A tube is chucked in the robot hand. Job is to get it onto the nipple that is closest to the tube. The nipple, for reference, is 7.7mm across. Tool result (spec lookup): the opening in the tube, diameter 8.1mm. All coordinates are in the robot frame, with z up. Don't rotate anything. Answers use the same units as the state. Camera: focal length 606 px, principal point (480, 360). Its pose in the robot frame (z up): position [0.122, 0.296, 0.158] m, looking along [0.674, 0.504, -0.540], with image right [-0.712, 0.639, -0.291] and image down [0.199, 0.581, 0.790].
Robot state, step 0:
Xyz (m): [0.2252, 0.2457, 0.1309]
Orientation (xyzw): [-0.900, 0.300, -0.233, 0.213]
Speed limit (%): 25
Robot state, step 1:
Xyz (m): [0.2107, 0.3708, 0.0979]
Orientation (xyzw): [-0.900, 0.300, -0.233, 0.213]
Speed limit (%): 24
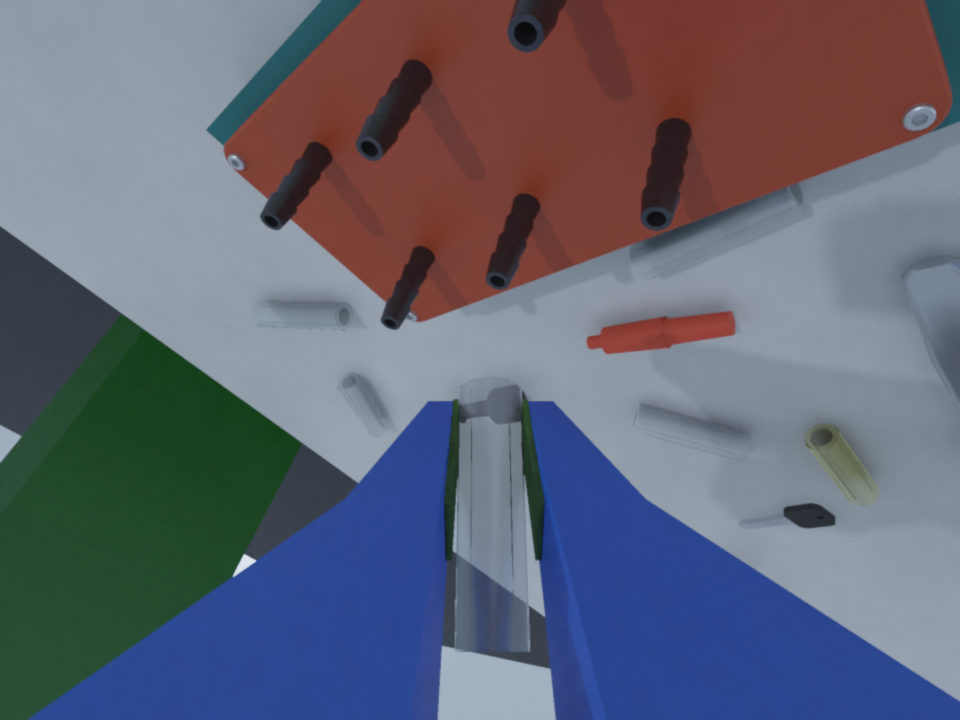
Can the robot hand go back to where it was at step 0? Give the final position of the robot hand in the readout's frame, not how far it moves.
[0.2252, 0.2457, 0.1309]
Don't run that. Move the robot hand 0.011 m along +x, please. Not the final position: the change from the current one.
[0.0110, 0.0000, 0.0000]
